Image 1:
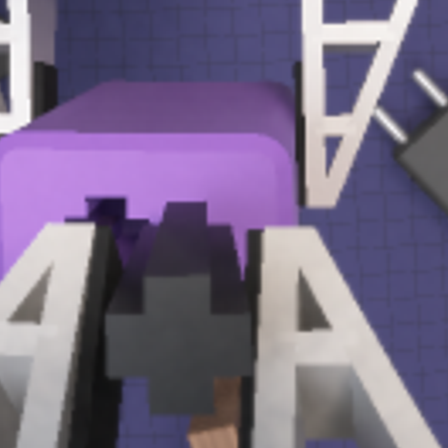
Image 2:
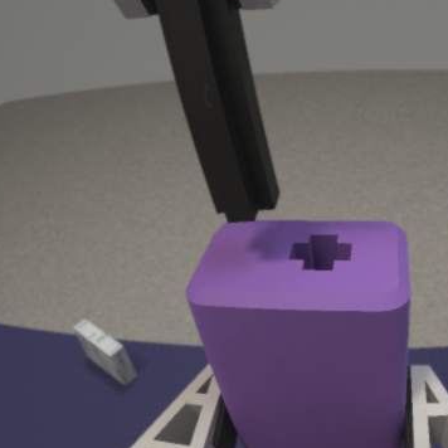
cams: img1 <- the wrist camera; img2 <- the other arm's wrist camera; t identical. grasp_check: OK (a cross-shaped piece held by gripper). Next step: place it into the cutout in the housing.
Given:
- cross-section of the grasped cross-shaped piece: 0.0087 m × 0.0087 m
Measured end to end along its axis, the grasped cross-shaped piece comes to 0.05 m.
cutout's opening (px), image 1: [107, 238]
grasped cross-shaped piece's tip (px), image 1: [187, 244]
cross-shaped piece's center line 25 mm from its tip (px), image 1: [184, 282]
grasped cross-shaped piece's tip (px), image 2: [248, 203]
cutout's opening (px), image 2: [320, 251]
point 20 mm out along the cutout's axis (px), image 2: [310, 126]
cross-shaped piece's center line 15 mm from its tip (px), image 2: [221, 106]
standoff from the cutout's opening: 9.2 mm
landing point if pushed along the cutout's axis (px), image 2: [257, 256]
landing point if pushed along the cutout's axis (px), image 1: [196, 225]
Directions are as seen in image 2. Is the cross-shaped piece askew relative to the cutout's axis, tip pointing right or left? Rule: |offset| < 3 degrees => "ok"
right
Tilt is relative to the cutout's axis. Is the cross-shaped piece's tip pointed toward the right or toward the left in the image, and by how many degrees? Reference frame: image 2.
Toward the right, 6°
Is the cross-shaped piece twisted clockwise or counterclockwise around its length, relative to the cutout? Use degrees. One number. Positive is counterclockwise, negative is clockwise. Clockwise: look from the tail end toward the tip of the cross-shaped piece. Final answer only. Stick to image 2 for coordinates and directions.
0
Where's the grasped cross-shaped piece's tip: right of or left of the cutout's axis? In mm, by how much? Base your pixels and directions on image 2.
left, 9.6 mm
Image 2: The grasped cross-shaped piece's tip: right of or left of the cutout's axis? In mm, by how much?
left, 9.6 mm
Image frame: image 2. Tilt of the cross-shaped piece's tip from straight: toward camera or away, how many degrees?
Away, 4°
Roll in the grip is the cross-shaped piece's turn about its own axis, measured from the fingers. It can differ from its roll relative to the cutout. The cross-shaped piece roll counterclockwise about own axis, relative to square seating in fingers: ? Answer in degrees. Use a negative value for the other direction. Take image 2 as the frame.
0
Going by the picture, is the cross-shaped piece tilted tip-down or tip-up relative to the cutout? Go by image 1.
tip-down
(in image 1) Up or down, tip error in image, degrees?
Down 5°
